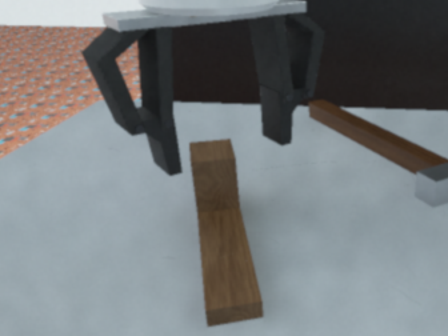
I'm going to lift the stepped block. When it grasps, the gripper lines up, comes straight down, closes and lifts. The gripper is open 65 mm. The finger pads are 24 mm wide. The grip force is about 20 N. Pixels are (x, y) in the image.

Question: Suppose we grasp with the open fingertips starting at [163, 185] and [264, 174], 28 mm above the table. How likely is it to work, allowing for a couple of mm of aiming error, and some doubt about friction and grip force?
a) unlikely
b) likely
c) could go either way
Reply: b
